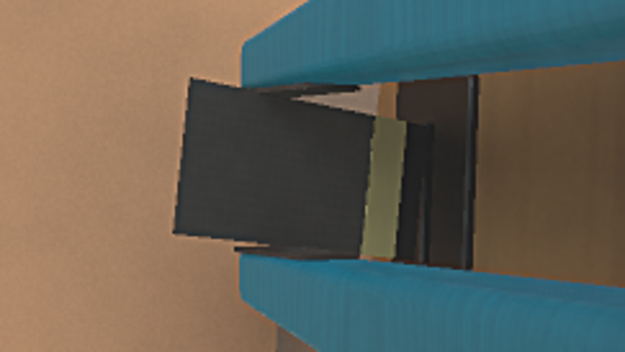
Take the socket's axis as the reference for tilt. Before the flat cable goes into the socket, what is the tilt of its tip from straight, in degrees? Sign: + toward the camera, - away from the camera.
-4.8°

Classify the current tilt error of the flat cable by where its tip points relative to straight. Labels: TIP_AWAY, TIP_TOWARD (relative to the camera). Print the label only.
TIP_AWAY

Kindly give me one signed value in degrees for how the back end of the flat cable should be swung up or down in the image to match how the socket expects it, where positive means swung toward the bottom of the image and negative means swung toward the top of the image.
+5.1°
